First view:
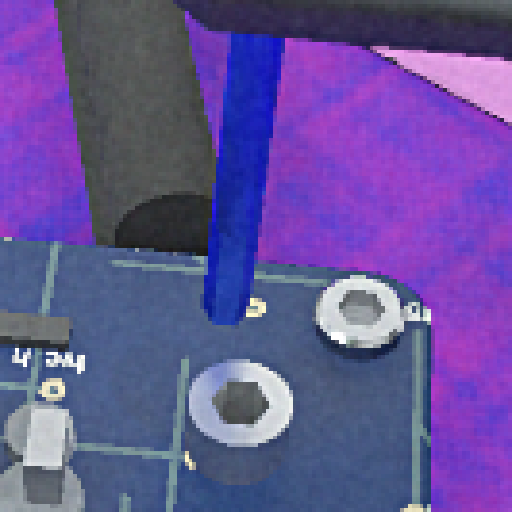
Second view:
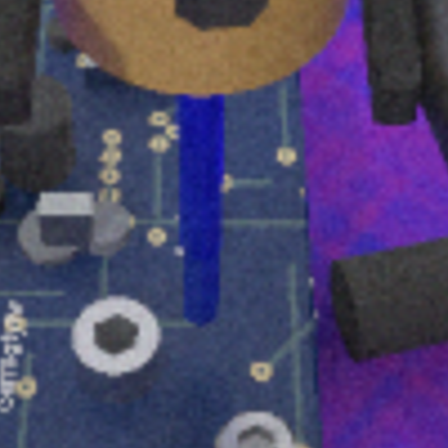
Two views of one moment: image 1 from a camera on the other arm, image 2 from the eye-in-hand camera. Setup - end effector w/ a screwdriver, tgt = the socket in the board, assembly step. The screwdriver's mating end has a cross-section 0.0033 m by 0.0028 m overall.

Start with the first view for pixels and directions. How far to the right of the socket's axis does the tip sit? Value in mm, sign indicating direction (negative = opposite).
-1.7
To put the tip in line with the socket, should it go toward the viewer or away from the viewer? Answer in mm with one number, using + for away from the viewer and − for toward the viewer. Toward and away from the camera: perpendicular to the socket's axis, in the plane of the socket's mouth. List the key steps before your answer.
The first view: tip at (225, 310), socket at (240, 402)
The second view: tip at (200, 311), socket at (115, 334)
Let g be the gap along the axis, d the offset away from the first view's camera, and s the offset to the right in the first view
s ≈ -1.7 mm
In the first view it looks 6.3 mm out along the axis: 0.57 g + 0.82 d + 0.01 s = 6.3
In the second view it looks 7.1 mm across the axis (right is positive): 0.99 d - 0.12 s = 7.1
Solving: g = 1.1 mm, d = 7.0 mm
Final answer: -7.0
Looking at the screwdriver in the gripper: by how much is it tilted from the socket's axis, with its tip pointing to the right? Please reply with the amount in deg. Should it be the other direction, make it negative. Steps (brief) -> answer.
Tip at (225, 310)
20 mm back along its center line: (248, 114)
If it were straight, that would be at (245, 114)
The difference has a component of 3.6 px to the right
At about 16.28 px/mm, that's 3.6 / 16.28 = 0.2 mm
Its top leans asin(0.2 / 20) = 1° that way, so its tip points to the left
Final answer: -1
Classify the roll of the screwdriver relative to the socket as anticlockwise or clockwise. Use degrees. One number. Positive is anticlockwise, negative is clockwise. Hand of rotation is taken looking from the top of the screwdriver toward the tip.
0
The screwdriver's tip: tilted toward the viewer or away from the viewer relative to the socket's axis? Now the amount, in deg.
0°
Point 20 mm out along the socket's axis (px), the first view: (263, 212)
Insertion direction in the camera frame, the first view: [-0.03, 0.61, 0.79]
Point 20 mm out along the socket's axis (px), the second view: (105, 188)
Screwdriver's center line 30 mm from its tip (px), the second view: (200, 76)
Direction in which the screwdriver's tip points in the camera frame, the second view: [0.00, 0.70, 0.71]
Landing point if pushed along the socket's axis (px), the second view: (200, 317)
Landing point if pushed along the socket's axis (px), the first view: (224, 319)
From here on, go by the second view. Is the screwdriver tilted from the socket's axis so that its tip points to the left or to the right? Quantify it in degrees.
0°
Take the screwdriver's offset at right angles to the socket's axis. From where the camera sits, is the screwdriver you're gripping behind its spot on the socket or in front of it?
Behind
